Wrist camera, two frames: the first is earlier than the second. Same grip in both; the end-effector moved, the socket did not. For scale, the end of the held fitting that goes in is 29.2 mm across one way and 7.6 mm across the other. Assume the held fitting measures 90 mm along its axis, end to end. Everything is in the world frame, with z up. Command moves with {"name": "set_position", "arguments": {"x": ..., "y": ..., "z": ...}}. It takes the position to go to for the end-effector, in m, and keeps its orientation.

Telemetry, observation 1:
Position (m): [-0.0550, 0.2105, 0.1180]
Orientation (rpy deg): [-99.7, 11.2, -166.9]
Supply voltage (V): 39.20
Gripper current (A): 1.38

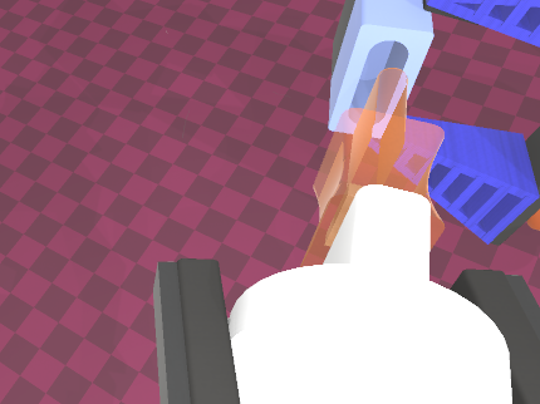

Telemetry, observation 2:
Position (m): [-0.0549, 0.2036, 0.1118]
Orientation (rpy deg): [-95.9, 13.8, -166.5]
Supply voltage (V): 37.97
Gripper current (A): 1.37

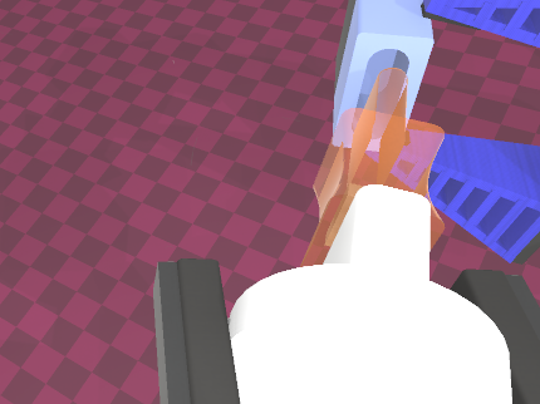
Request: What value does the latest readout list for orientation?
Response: [-95.9, 13.8, -166.5]
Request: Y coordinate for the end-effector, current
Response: 0.2036
